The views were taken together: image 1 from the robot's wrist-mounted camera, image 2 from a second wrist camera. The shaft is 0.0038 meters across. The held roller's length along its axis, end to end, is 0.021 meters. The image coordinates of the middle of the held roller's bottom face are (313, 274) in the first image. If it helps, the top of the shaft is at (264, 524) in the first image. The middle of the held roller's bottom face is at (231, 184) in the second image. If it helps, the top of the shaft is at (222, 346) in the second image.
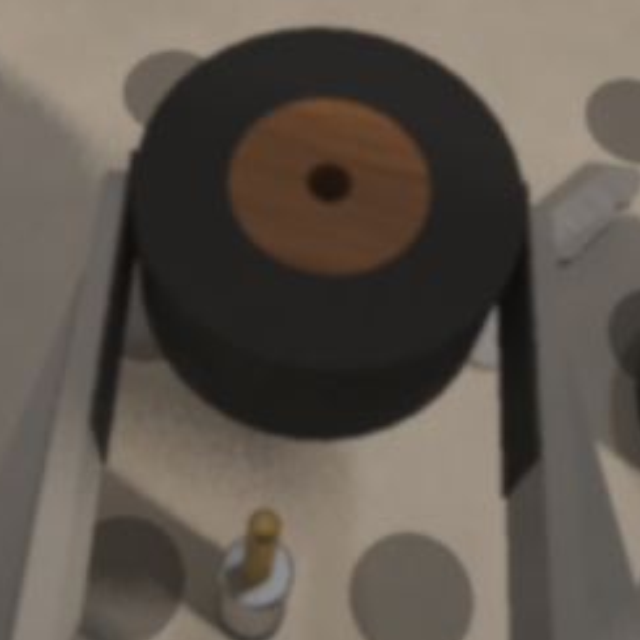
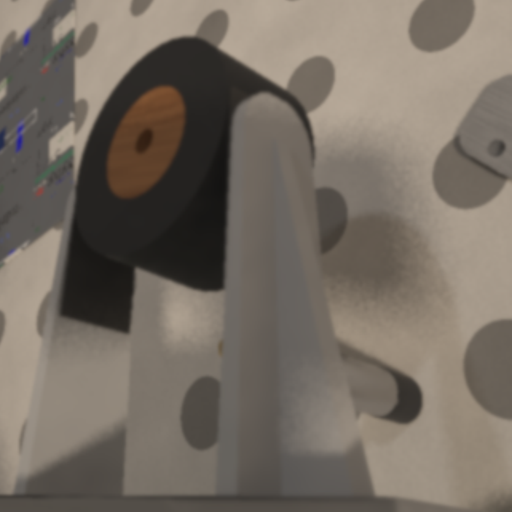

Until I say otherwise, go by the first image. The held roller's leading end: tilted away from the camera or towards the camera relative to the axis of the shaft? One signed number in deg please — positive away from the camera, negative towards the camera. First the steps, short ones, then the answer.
Leading end at (313, 274)
20 mm back along its center line: (328, 189)
If it were straight, that would be at (327, 195)
The difference has a component of 5.9 px away from the camera
At about 8.44 px/mm, that's 5.9 / 8.44 = 0.7 mm
Its rear end leans asin(0.7 / 20) = 2° that way, so its leading end points towards the camera
Answer: -2

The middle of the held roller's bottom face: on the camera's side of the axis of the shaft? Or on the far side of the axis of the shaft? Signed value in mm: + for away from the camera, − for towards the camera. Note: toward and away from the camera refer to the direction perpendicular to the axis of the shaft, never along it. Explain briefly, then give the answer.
The first image: leading end at (313, 274), shaft at (264, 524)
The second image: leading end at (231, 184), shaft at (222, 346)
Let g be the gap along the axis, d the offset away from the first image's camera, and s the offset to the right in the first image
s ≈ 0.5 mm
In the first image it looks 28.5 mm out along the axis: 0.23 g + 0.97 d - 0.01 s = 28.5
In the second image it looks 5.1 mm out along the axis: 0.74 g + 0.14 d - 0.66 s = 5.1
Solving: g = 1.9 mm, d = 28.9 mm
Answer: 28.9

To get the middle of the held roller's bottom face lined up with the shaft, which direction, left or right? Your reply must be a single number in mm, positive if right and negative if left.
-0.5
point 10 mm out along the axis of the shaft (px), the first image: (268, 500)
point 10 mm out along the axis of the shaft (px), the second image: (178, 333)
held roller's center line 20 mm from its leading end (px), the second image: (150, 144)
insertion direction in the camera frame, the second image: [0.77, 0.39, 0.51]
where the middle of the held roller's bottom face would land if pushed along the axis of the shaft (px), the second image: (239, 188)
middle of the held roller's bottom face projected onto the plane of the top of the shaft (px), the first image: (312, 281)
